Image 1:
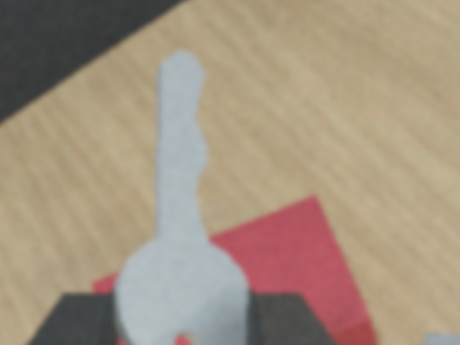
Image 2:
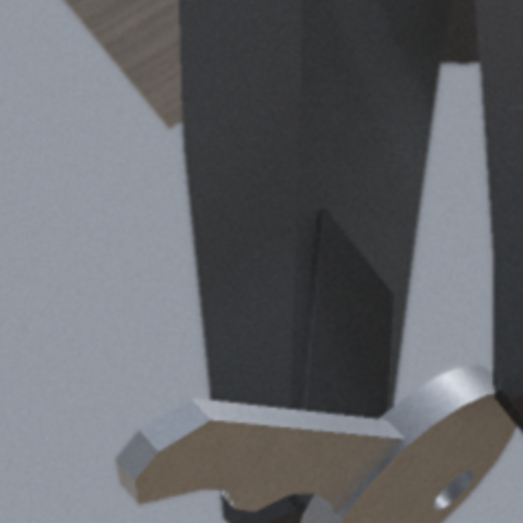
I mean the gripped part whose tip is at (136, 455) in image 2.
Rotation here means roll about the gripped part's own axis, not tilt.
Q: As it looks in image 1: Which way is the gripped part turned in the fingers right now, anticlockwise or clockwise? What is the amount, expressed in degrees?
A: 22° clockwise
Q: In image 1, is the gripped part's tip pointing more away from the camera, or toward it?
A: away
